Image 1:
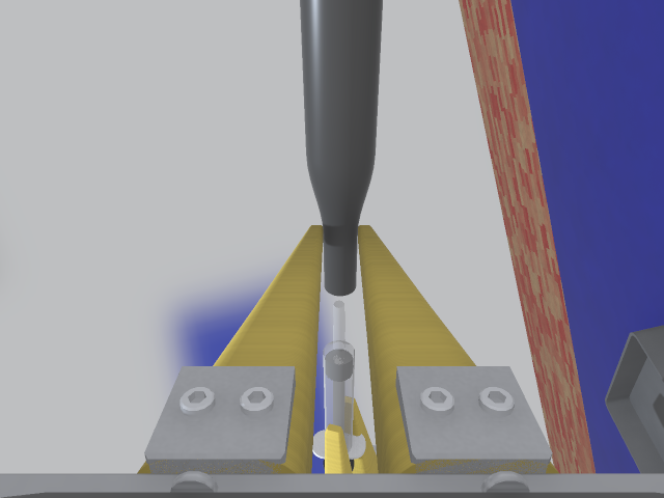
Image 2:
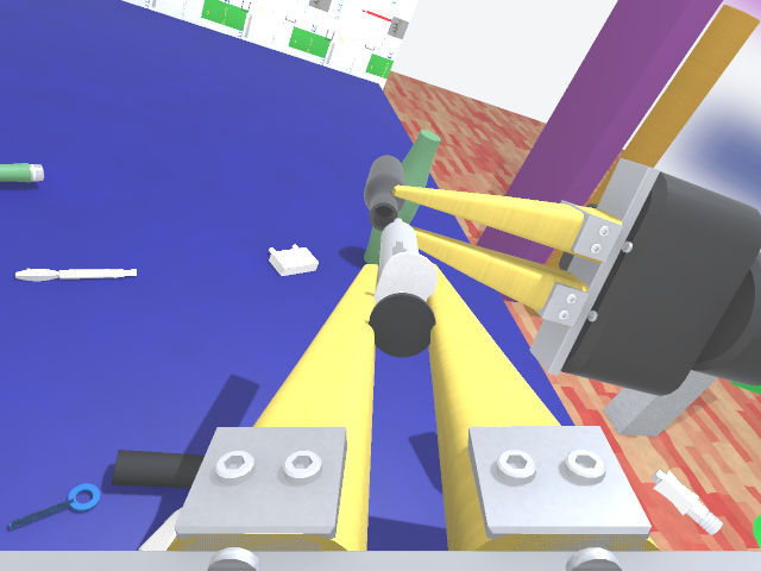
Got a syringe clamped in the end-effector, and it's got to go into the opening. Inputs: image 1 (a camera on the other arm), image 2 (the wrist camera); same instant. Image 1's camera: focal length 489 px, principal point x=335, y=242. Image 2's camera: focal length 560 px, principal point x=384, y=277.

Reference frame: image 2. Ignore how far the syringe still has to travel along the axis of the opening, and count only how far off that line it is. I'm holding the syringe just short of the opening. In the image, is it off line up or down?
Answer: down
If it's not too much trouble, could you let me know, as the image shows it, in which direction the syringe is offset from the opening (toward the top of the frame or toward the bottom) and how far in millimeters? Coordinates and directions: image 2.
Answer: Toward the bottom of the frame, 1.5 mm
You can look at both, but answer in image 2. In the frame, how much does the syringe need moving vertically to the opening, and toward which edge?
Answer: 1.5 mm, toward the top edge
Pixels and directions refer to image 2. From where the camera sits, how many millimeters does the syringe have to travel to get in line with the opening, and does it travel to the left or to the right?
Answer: 5.5 mm, to the left
